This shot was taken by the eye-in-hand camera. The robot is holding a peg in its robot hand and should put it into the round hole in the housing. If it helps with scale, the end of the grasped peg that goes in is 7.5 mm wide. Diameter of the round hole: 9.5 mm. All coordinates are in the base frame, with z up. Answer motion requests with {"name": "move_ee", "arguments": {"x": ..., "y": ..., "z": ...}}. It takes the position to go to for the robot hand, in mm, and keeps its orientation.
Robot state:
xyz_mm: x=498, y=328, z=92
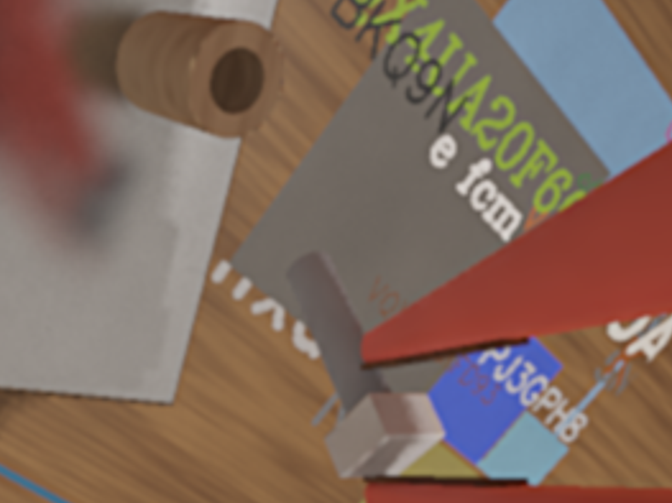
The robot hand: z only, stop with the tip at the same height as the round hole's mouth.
{"name": "move_ee", "arguments": {"x": 498, "y": 328, "z": 80}}
